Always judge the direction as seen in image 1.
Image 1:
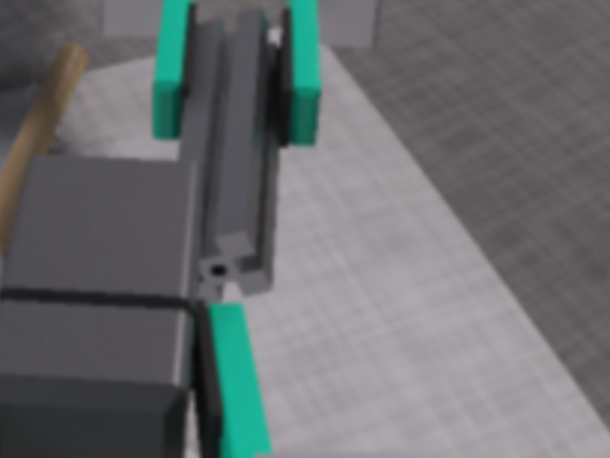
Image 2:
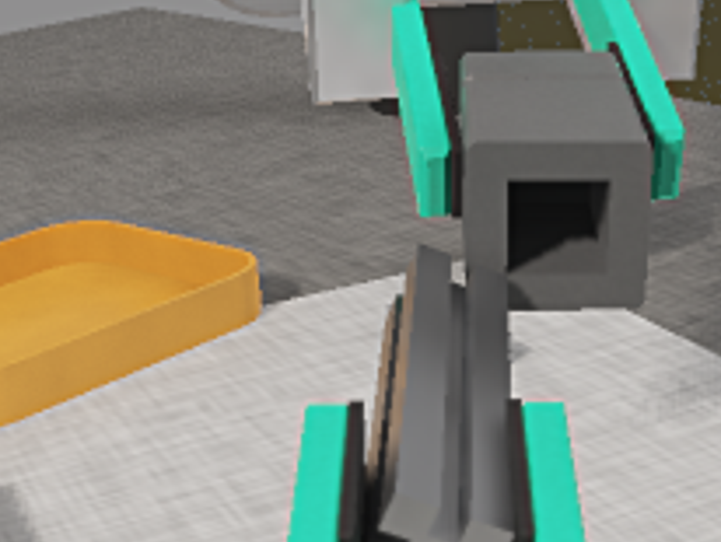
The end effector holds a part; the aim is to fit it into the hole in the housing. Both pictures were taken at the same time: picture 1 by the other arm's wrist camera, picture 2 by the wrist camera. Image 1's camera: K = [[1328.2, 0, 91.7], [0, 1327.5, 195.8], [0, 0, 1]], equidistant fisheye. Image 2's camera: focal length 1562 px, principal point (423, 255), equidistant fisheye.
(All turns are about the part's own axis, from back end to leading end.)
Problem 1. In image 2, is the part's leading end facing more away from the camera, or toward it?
Away
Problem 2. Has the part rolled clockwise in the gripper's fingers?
No
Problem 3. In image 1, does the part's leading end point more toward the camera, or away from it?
Toward
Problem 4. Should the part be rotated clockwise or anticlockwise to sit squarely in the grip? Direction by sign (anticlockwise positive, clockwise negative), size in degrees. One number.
-22
